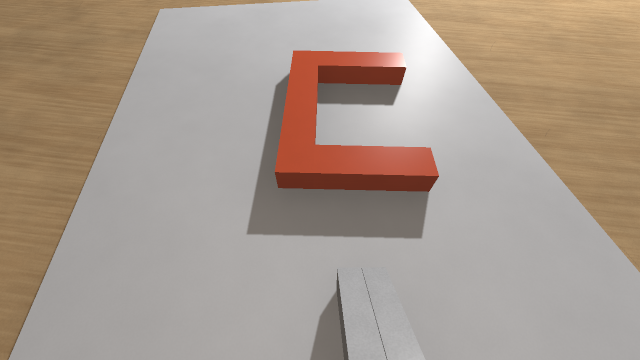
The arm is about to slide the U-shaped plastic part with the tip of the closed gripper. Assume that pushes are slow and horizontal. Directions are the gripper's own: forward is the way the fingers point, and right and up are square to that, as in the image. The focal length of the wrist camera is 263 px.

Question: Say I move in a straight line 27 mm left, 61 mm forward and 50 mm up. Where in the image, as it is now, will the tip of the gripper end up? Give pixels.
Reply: [307, 154]

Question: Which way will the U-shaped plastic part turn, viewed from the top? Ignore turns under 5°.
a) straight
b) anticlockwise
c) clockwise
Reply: c

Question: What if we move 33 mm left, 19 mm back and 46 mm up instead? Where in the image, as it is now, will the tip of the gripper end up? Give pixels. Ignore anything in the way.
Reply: [282, 202]
